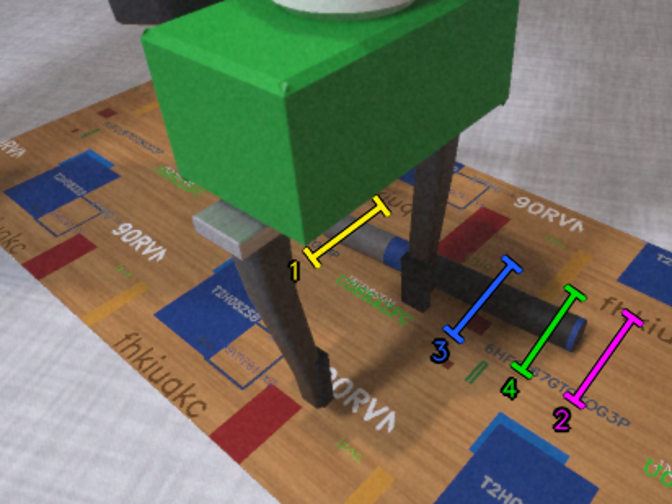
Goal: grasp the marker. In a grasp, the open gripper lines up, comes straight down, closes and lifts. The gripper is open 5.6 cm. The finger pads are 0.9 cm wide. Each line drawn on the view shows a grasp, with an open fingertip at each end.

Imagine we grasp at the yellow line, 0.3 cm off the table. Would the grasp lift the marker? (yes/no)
yes
